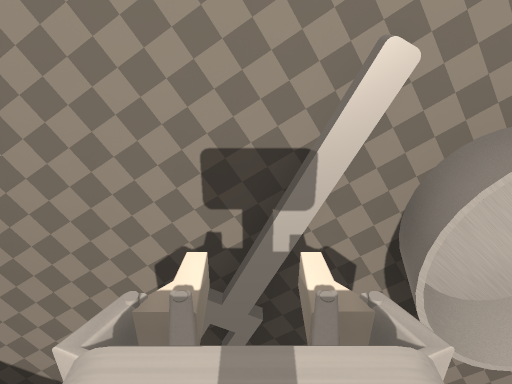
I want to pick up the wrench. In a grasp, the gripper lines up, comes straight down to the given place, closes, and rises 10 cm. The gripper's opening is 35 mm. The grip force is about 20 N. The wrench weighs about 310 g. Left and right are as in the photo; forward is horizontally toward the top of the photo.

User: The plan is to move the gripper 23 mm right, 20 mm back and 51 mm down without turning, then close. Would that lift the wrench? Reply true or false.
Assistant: false

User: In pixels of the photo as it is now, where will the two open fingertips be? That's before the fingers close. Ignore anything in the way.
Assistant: [263, 237] and [328, 237]

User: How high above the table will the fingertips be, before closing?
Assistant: 6 mm
